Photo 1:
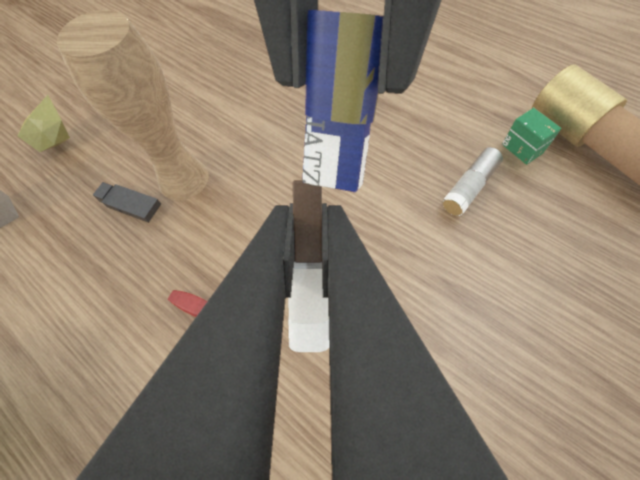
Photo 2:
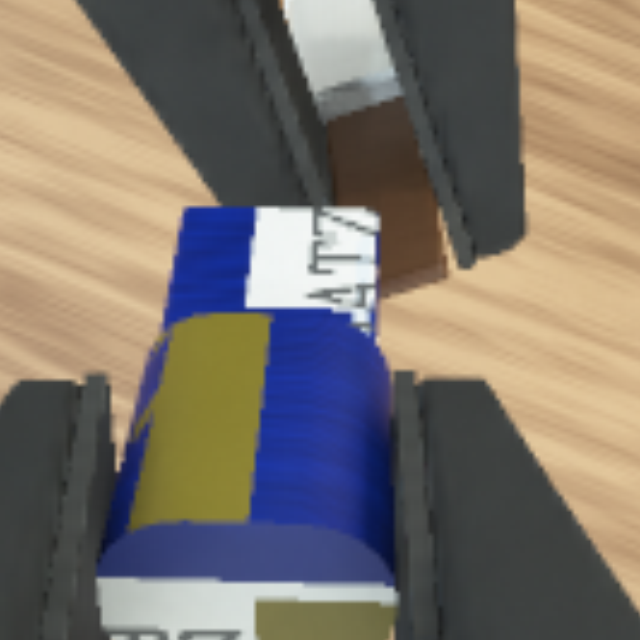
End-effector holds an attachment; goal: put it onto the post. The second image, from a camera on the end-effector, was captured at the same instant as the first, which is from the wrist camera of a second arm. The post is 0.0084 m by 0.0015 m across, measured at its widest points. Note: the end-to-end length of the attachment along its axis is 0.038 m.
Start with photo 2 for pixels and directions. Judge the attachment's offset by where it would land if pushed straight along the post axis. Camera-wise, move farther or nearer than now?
Farther
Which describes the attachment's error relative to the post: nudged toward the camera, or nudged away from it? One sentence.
It's nudged toward the camera.
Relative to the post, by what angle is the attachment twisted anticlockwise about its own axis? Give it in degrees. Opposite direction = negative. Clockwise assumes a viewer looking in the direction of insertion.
-19
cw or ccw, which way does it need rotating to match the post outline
ccw
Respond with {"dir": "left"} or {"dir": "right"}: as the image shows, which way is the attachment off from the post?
{"dir": "left"}
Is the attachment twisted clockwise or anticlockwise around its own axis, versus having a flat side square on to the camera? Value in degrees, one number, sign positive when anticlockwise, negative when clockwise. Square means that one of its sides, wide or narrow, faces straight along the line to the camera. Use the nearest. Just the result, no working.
6
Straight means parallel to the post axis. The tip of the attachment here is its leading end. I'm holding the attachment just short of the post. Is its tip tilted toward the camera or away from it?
Away from the camera.
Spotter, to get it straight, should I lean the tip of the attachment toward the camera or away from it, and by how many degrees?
Toward the camera, 4°
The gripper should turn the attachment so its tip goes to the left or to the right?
So the tip goes to the left.
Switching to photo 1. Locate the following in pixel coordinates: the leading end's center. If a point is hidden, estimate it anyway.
[332, 183]
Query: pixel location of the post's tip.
[307, 180]
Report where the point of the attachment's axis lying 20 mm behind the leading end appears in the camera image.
[340, 103]
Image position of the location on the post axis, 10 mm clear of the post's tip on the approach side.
[306, 143]
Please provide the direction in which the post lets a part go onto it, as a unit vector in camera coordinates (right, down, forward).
[0.00, 0.92, 0.39]
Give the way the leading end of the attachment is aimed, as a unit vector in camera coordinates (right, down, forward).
[-0.08, 0.88, 0.46]
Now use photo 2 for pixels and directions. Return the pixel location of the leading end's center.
[282, 250]
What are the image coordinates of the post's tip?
[397, 289]
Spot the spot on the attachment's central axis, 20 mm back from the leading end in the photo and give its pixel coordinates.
[264, 415]
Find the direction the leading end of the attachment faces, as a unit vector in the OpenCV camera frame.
[0.04, -0.67, 0.74]
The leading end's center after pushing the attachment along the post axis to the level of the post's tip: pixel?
[281, 242]
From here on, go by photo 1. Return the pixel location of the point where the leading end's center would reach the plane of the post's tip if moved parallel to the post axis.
[332, 187]
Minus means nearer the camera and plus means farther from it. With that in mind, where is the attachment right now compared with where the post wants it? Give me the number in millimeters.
-7.4 mm
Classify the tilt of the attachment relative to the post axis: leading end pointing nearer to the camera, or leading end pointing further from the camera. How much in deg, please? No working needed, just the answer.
5 deg further
